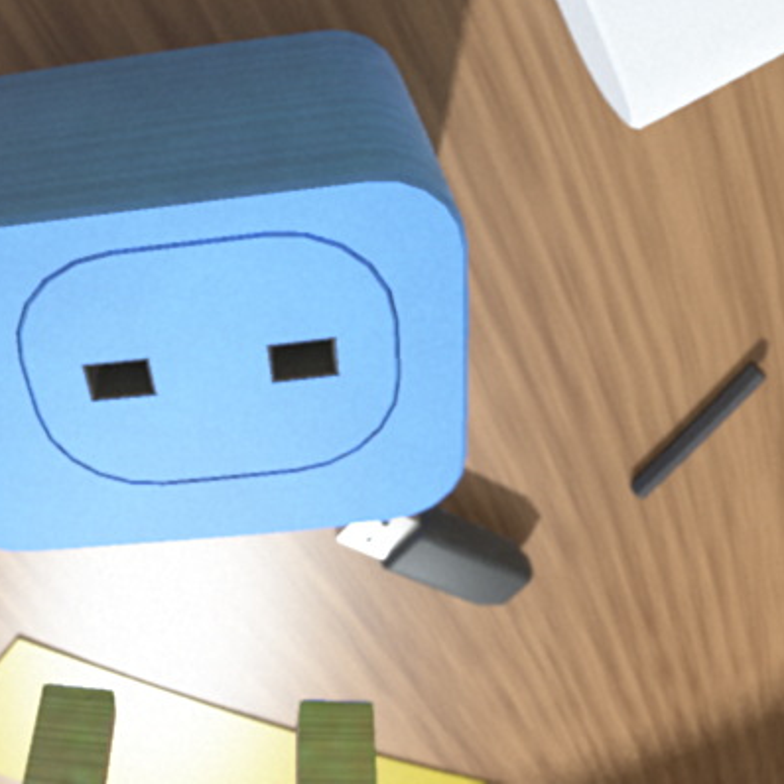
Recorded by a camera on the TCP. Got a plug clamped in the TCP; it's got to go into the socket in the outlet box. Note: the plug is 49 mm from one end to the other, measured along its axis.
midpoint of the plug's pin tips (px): (207, 704)
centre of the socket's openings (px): (210, 370)
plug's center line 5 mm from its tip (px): (203, 752)
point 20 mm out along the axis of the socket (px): (209, 490)
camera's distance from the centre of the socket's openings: 12.0 cm
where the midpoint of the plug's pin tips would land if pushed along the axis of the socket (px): (212, 385)

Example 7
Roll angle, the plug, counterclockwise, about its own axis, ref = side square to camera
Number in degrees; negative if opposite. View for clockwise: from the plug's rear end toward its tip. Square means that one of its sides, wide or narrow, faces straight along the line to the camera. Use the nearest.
1.1

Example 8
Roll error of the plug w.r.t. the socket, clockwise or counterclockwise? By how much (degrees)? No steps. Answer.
9.1° clockwise

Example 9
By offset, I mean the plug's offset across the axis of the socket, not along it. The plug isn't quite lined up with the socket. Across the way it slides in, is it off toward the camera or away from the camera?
away

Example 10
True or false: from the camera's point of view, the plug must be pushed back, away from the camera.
False

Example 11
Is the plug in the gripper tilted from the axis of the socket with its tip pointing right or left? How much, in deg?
2.6° right

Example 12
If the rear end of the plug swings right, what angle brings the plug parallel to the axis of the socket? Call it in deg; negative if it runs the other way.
2.6
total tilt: 2.6°
